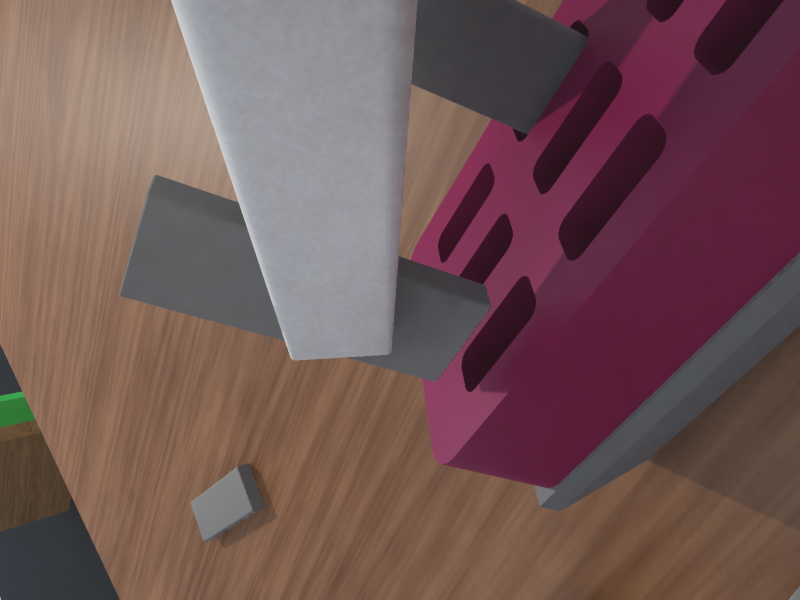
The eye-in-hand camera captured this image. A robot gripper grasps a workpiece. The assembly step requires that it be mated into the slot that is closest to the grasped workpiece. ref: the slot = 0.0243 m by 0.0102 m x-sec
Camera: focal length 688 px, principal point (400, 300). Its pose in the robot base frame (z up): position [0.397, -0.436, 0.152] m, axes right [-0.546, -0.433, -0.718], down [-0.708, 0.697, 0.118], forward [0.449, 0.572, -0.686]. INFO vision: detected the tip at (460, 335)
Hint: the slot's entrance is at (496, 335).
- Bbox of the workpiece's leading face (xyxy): [431, 283, 492, 384]
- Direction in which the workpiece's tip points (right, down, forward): [0.90, 0.28, 0.34]
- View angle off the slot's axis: 62 deg
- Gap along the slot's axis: 6.8 mm
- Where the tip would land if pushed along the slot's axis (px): (492, 345)
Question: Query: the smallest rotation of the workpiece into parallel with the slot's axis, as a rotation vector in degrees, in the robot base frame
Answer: [0, 0, 0]
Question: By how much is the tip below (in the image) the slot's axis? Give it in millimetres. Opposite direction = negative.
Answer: 1.9
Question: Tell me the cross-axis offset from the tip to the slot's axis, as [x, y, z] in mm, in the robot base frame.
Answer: [0.9, -1.6, -0.5]
